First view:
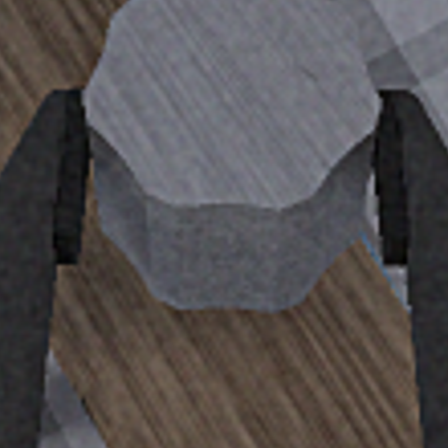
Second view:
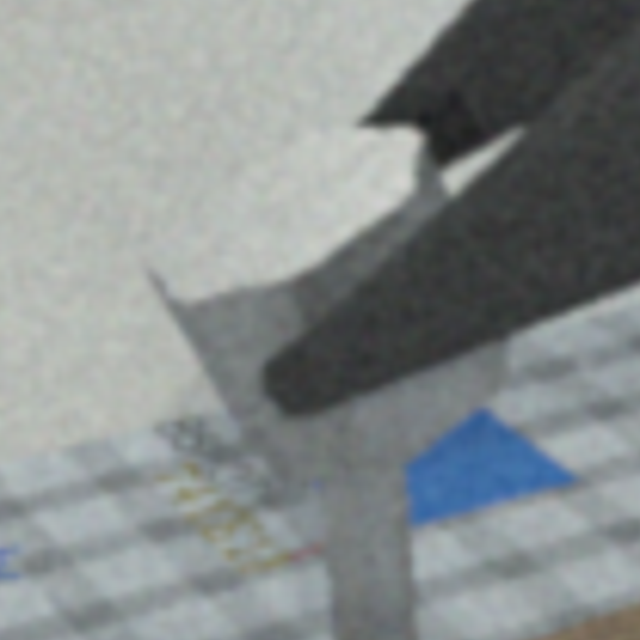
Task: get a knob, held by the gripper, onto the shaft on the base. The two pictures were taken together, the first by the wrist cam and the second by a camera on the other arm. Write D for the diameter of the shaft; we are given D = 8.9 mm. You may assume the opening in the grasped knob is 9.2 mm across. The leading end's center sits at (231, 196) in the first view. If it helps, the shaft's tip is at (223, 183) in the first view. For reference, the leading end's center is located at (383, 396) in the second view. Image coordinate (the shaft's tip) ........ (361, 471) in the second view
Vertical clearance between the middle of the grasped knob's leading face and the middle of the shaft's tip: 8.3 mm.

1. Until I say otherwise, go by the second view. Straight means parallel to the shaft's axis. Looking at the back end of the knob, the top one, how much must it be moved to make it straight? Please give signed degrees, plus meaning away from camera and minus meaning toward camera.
+4°

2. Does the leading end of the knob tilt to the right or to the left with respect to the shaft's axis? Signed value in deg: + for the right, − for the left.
21

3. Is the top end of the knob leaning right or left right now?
Left

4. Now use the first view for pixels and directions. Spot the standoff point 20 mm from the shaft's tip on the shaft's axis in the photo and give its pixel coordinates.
(244, 151)

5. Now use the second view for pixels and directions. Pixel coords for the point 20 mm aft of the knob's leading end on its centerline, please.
(295, 230)

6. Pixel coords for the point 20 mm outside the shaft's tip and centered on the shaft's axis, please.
(346, 288)

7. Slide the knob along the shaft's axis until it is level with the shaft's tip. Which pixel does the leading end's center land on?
(389, 470)

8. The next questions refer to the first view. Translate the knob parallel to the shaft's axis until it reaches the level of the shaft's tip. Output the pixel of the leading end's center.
(223, 208)

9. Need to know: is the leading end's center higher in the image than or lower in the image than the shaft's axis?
Lower

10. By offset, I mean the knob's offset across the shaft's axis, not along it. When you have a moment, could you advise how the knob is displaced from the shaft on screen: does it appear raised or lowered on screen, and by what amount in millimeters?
Lowered, 2.8 mm
